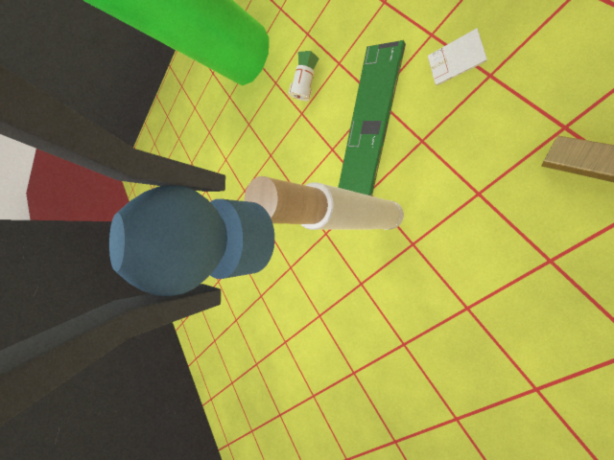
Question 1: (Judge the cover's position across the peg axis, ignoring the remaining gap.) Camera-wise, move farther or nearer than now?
Nearer

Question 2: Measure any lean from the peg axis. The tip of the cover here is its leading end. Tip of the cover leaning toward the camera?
Yes

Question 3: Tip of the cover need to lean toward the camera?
No

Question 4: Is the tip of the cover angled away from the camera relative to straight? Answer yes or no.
no

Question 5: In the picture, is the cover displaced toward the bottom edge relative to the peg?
Yes
